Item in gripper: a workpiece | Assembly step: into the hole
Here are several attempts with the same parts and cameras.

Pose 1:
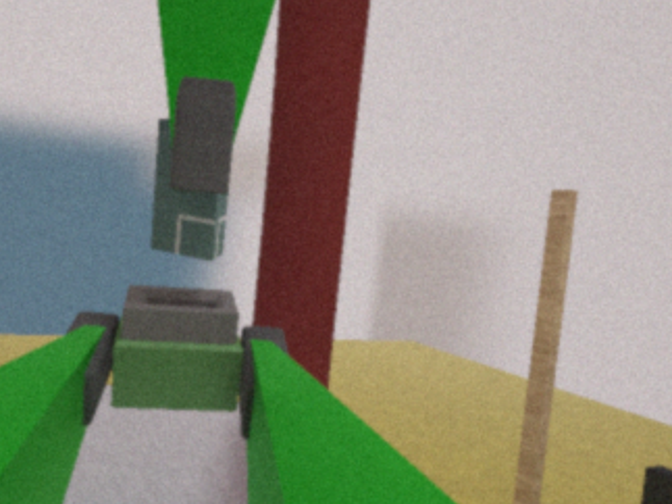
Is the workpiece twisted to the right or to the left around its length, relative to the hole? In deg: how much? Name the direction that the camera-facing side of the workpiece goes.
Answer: left, 26°
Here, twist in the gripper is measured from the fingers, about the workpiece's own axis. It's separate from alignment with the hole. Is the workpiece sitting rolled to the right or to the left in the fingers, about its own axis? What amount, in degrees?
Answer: left, 26°
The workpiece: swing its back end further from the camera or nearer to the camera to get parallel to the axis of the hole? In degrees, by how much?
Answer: further, 3°
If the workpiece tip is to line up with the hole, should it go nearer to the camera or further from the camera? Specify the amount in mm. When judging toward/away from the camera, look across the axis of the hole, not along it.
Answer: nearer, 3 mm

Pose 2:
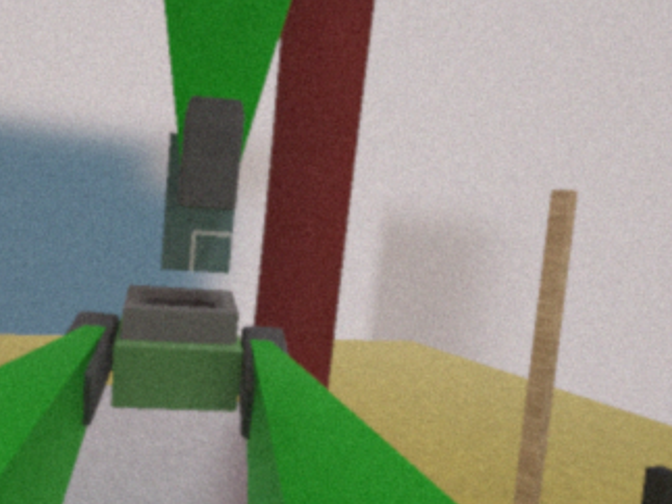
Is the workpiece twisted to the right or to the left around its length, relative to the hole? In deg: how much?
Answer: 0°
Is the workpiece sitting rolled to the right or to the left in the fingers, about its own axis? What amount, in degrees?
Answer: 0°
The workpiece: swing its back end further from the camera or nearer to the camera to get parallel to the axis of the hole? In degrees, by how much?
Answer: 0°
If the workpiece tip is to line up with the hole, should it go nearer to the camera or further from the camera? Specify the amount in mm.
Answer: 0 mm

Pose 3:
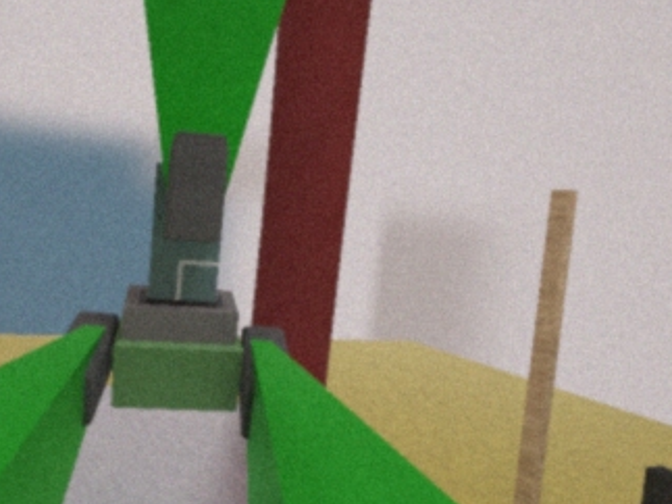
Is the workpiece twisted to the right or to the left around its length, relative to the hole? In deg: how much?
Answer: 0°
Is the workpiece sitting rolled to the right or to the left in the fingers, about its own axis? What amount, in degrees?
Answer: 0°
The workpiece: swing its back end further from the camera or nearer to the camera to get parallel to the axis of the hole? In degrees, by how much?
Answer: 0°
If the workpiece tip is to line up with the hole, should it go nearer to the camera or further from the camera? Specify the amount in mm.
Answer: 0 mm

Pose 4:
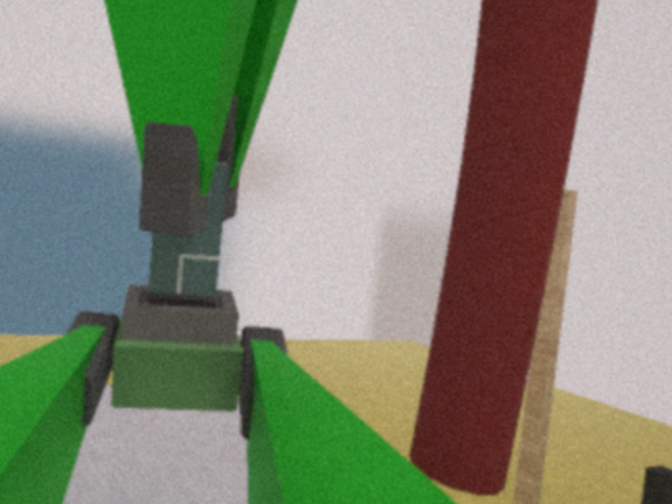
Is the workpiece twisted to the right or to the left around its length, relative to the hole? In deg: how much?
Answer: 0°
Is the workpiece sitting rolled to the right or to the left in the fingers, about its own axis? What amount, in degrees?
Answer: right, 24°
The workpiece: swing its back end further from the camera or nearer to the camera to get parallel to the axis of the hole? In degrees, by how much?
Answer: 0°
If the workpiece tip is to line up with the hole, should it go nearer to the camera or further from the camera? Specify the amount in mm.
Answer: 0 mm

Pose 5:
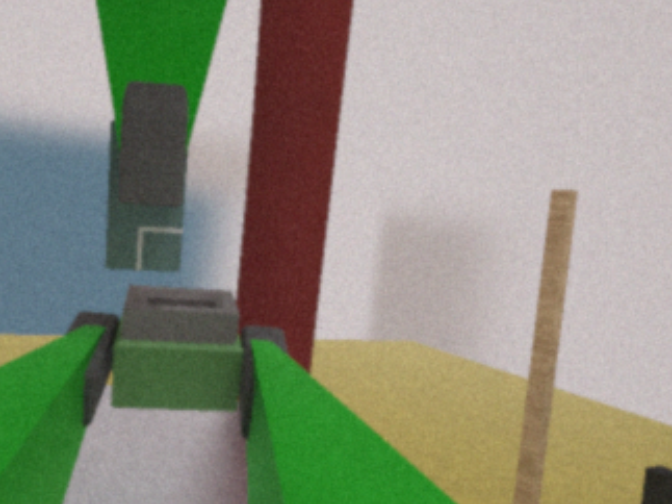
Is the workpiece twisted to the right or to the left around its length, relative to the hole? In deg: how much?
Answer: right, 1°
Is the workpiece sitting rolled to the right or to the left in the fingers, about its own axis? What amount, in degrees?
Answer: 0°
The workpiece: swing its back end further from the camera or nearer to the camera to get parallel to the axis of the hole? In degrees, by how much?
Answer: further, 3°
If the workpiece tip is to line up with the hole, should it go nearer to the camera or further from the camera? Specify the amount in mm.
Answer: further, 9 mm

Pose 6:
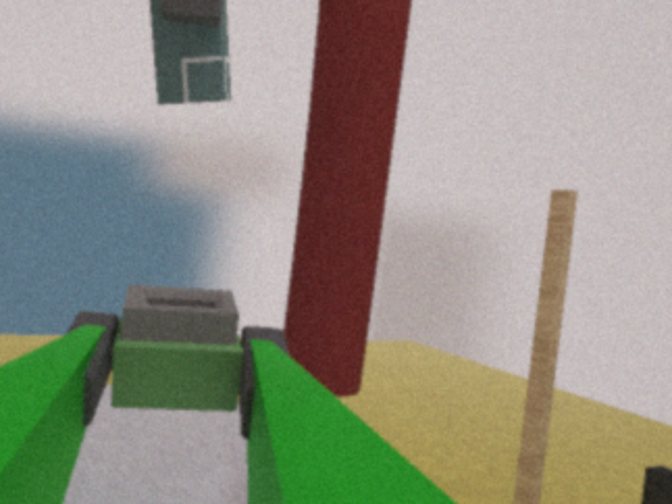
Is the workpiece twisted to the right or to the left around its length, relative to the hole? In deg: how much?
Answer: left, 19°
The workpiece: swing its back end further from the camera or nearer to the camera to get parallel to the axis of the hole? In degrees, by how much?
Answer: 0°
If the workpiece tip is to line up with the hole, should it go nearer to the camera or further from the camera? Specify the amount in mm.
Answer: nearer, 5 mm

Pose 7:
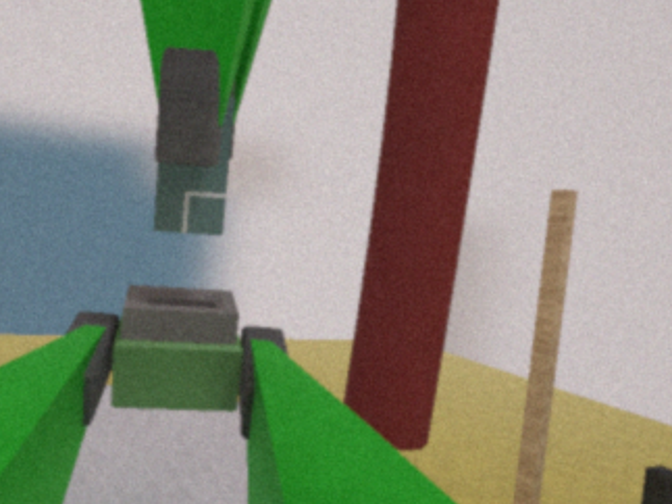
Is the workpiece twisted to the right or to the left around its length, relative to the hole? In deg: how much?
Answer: 0°
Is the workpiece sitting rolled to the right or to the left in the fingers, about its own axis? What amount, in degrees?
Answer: right, 14°
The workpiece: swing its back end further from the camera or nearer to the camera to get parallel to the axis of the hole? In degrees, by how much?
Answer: 0°
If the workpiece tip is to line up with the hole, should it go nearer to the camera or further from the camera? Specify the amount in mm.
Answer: 0 mm

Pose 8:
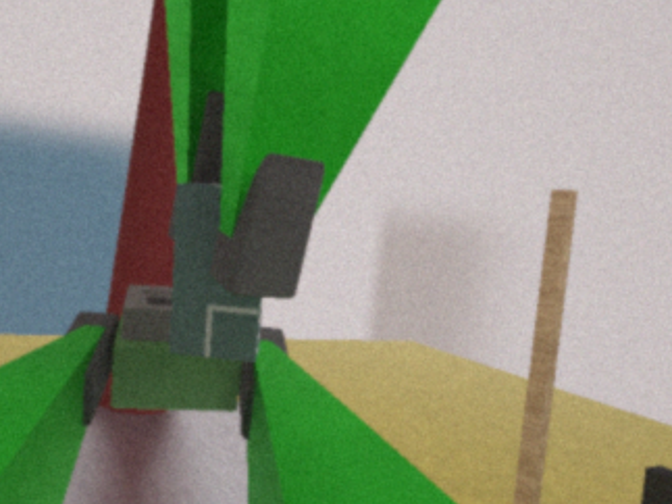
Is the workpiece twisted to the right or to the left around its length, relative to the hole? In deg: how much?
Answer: left, 14°
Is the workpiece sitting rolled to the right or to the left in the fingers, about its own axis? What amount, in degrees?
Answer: left, 32°
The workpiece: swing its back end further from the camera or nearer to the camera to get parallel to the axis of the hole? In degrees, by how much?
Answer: nearer, 4°
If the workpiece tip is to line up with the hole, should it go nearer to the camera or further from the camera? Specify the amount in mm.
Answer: further, 31 mm
